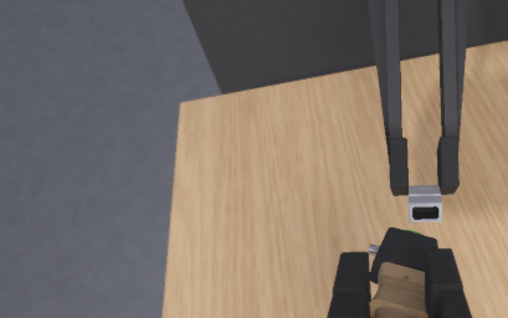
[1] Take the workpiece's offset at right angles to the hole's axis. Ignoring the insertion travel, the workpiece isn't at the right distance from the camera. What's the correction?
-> Bring it closer to the camera.

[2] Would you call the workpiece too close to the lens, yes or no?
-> No

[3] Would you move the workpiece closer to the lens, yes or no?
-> Yes

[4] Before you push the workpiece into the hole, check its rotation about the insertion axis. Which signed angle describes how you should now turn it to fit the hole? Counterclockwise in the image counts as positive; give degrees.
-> +16°

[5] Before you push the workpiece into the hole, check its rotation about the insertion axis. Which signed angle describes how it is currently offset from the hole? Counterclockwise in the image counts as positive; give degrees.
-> -16°

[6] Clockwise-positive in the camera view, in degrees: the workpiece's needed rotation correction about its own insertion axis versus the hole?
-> -16°

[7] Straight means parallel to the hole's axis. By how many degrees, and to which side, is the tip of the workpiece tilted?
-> 4° to the right

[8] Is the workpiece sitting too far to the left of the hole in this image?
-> Yes

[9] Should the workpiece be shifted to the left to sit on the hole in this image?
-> No

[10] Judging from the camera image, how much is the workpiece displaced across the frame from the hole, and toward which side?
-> 5 mm toward the left

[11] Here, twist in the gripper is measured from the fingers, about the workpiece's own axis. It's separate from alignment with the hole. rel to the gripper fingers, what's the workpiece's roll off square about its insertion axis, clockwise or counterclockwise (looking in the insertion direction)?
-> clockwise

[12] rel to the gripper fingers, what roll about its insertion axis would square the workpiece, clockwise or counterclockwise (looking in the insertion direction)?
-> counterclockwise
